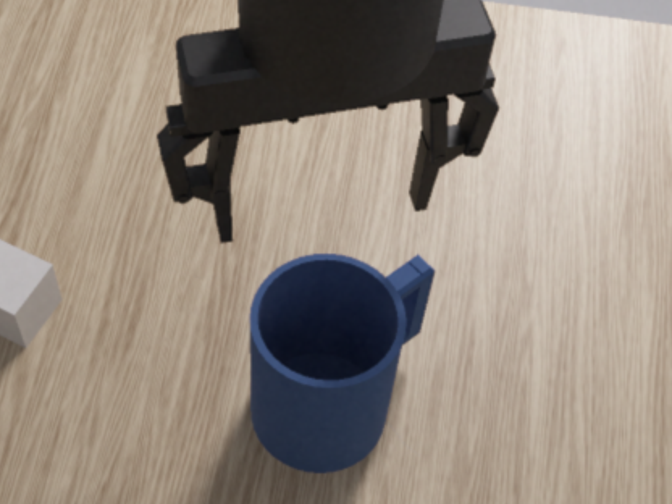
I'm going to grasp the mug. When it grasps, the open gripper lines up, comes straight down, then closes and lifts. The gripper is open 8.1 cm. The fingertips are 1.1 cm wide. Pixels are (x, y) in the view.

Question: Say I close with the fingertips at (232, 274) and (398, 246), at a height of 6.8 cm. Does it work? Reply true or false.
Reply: false
